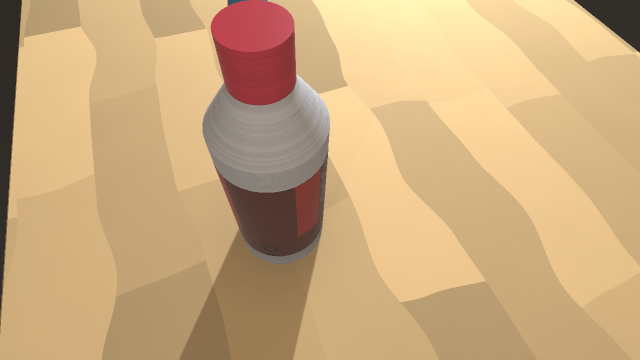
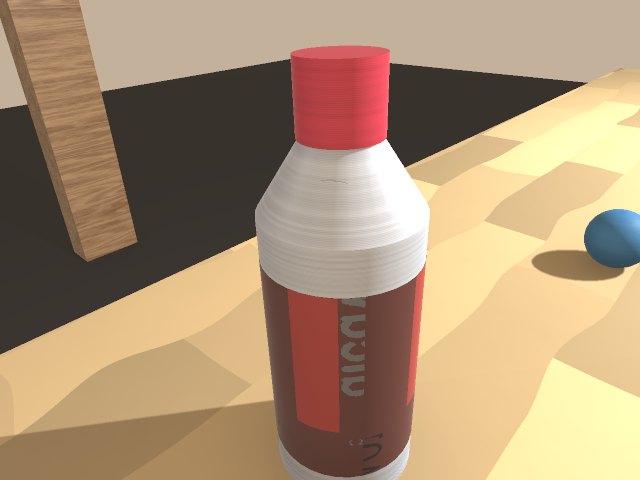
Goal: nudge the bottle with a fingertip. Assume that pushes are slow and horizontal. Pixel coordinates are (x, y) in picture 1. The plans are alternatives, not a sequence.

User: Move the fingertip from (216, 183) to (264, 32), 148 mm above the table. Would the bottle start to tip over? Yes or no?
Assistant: Yes

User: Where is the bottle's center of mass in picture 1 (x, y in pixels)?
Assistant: (274, 174)

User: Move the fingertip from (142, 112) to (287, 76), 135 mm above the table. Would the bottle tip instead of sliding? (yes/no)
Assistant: yes
